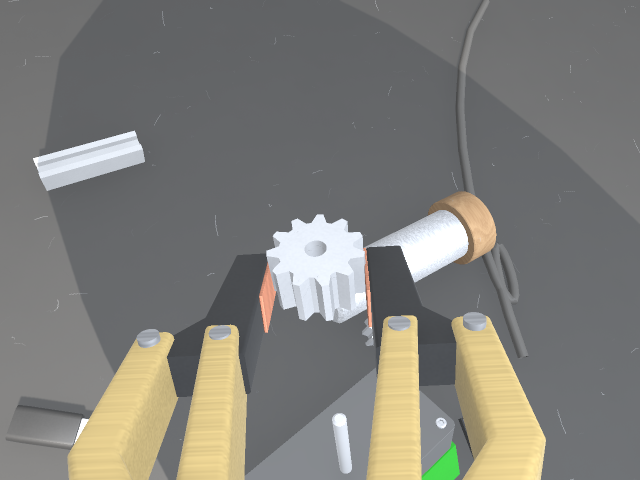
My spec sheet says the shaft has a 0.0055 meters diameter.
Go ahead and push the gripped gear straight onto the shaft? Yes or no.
Yes. It's lined up and straight, so guide it straight on.
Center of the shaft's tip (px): (339, 418)
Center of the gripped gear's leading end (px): (320, 283)
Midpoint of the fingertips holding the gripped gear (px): (319, 267)
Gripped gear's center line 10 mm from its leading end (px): (317, 259)
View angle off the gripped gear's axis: 40 degrees
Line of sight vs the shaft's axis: 26 degrees
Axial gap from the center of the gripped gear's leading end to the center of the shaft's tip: 80.3 mm
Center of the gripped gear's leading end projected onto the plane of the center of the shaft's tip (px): (339, 418)
